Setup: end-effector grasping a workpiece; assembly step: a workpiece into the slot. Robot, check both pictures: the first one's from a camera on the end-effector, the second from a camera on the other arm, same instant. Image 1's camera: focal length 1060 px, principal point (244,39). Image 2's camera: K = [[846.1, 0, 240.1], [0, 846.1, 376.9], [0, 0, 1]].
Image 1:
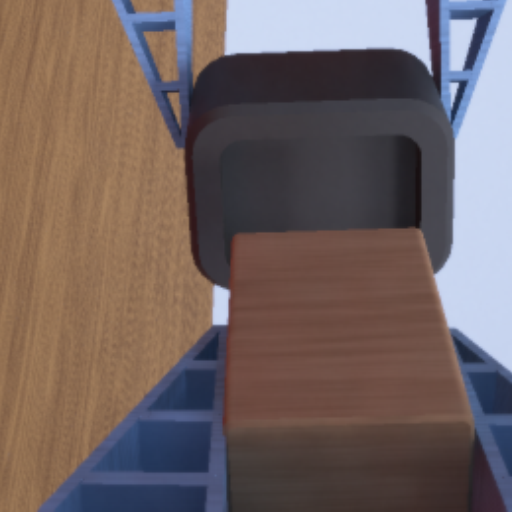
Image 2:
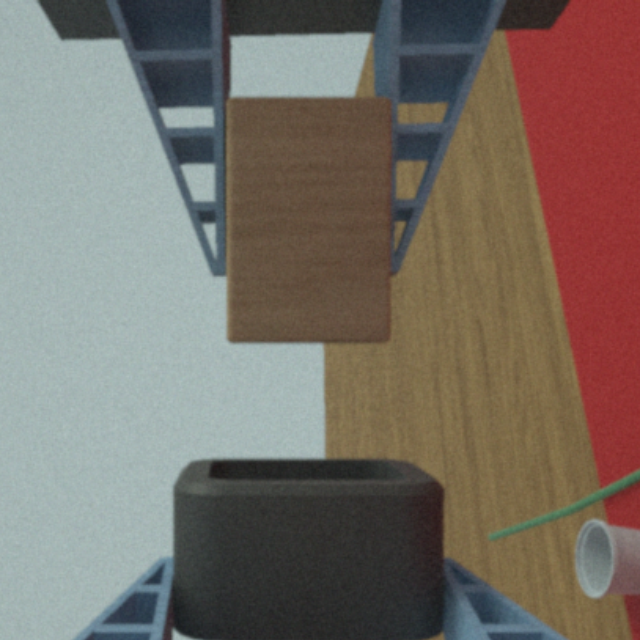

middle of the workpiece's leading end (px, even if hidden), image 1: (327,287)
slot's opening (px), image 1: (321,206)
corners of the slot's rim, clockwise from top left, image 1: (218,140), (422,133), (420,270), (226,276)
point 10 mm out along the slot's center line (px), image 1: (324,237)
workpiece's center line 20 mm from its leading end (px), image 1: (336,373)
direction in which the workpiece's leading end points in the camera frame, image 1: [0.02, -0.35, 0.94]
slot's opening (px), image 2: (303,469)
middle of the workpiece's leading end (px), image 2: (304,342)
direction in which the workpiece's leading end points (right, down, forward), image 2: [0.00, 1.00, 0.03]
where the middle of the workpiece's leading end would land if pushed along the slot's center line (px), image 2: (304,468)
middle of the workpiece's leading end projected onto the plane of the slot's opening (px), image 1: (320,212)
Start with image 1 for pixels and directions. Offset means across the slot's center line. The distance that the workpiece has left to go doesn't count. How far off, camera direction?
1 mm too far from the camera.
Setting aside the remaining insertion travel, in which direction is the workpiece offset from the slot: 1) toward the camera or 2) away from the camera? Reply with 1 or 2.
2
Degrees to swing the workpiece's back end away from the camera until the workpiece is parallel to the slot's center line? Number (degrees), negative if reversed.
0
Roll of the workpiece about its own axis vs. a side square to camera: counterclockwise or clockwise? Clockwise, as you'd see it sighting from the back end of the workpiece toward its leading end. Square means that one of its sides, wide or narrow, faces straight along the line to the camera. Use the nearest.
clockwise
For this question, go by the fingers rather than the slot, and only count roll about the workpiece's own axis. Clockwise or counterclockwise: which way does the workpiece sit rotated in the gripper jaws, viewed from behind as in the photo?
Counterclockwise
